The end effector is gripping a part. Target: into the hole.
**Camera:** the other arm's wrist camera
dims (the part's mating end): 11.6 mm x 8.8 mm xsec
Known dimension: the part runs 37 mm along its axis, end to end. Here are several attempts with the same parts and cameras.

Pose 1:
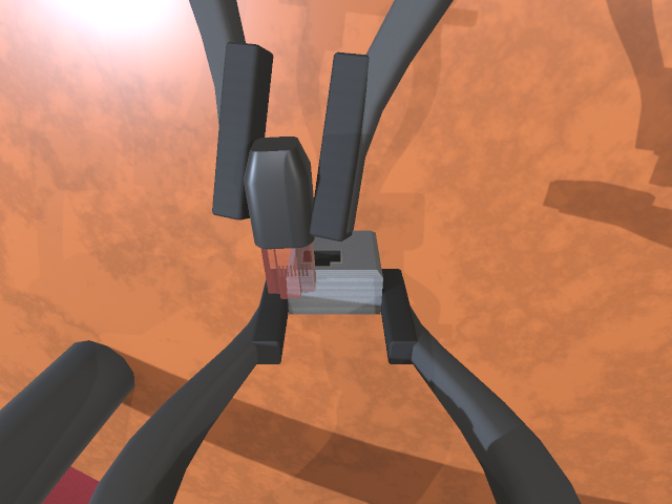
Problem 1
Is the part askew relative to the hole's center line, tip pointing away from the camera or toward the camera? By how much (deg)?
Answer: 0°
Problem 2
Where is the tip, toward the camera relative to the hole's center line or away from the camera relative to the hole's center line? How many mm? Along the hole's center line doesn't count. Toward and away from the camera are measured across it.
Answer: Toward, 29 mm
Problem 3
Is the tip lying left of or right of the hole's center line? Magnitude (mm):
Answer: Left, 9 mm
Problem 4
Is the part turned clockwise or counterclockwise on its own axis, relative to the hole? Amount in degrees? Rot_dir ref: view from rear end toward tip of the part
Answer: 0°
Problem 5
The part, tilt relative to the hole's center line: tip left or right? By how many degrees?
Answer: Right, 3°
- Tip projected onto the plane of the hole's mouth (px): [294, 315]

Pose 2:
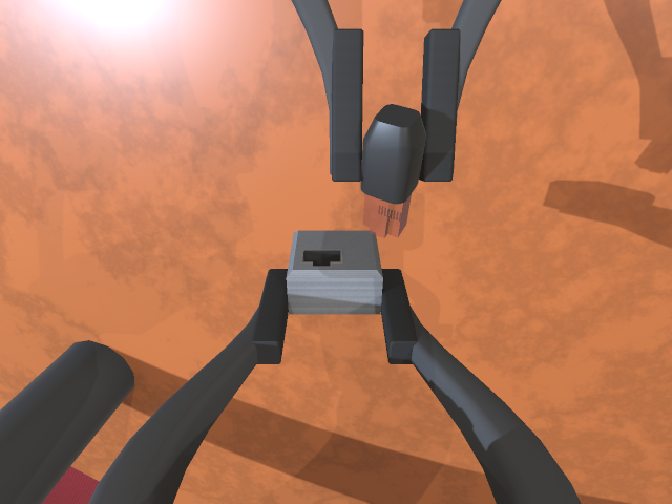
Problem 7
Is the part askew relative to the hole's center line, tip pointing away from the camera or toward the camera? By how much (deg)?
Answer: Away, 15°
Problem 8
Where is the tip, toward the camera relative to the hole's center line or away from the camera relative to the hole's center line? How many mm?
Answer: Toward, 1 mm
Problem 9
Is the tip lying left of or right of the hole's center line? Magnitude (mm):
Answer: Right, 20 mm
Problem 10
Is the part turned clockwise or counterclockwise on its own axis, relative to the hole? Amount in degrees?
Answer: Clockwise, 29°
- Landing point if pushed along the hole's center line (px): [382, 259]

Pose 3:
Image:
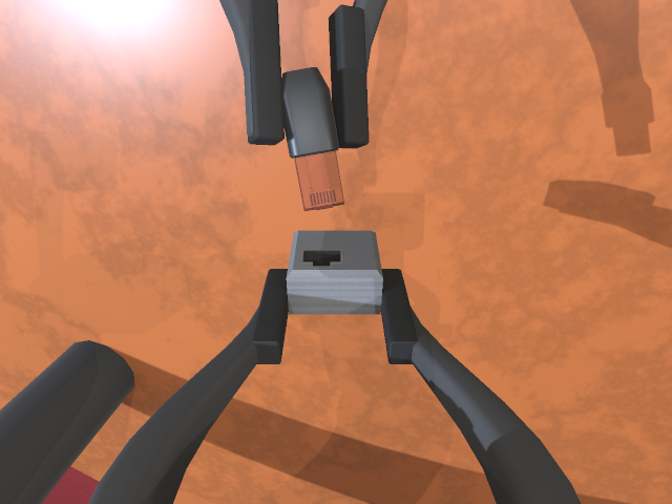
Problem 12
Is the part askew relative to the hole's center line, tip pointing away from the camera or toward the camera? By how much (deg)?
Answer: Toward, 19°
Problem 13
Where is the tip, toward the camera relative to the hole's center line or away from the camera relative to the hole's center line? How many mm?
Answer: Toward, 5 mm
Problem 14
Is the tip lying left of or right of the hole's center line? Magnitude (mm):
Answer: Right, 1 mm
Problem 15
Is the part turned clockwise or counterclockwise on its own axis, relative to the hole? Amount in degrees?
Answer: Counterclockwise, 3°
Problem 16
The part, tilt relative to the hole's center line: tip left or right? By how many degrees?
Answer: Right, 9°
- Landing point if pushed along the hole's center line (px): [325, 265]

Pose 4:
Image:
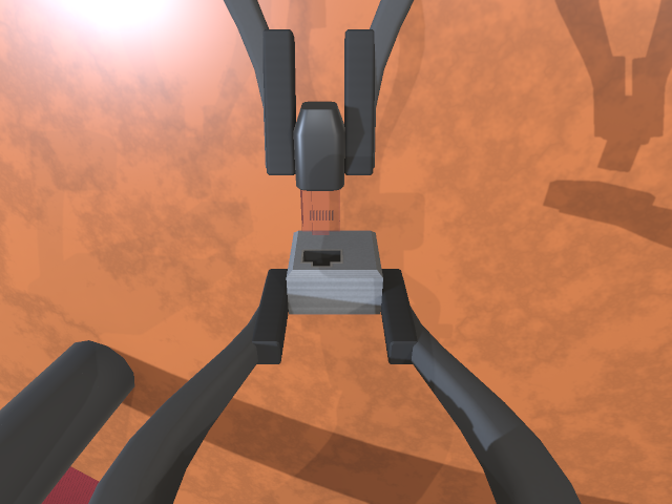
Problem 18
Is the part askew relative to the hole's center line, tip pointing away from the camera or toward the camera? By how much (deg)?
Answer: 0°
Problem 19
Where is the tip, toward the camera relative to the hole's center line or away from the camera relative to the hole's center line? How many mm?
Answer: 0 mm
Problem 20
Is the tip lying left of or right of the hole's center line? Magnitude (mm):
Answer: 0 mm
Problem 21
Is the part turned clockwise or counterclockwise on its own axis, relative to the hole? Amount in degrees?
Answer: 0°
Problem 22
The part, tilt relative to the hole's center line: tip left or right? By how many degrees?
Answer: 0°
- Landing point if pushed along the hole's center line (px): [321, 256]
